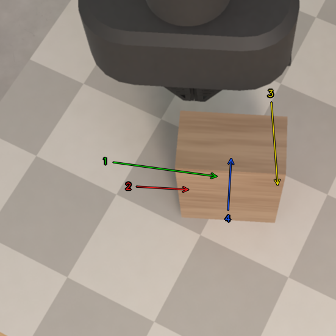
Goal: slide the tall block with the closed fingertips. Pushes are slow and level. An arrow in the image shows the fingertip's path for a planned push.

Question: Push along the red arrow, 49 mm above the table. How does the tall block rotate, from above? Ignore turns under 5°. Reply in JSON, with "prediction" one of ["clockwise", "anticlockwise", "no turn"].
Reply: {"prediction": "anticlockwise"}

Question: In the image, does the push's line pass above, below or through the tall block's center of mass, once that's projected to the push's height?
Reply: Below it

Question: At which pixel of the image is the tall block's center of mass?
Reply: (230, 170)

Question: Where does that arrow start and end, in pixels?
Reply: From (136, 186) to (187, 189)
